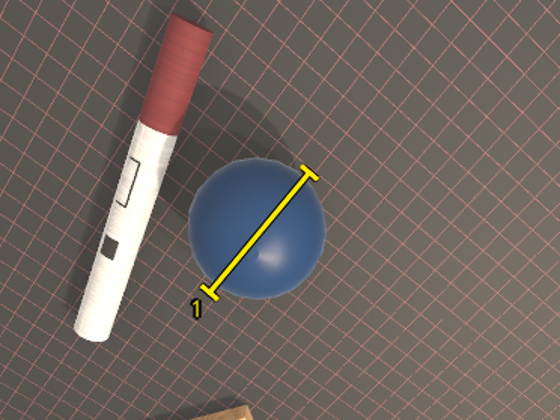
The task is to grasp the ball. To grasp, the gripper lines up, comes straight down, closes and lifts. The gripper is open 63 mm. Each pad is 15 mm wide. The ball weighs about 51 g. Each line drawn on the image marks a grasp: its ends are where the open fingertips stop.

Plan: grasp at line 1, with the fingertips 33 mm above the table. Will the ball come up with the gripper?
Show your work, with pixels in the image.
Open fingertips: (209, 292) and (309, 172)
Way in: clear.
The fingers overlap it by 22 mm from their tips.
Width at the pads: 52 mm
Once gripped, the pads press on it about 10° from head-on.
Weight: about 51 g
Center of mass: (257, 230), 1 mm horizontally from the middle of where it's gripped
The pads can hold that.
Answer: Yes
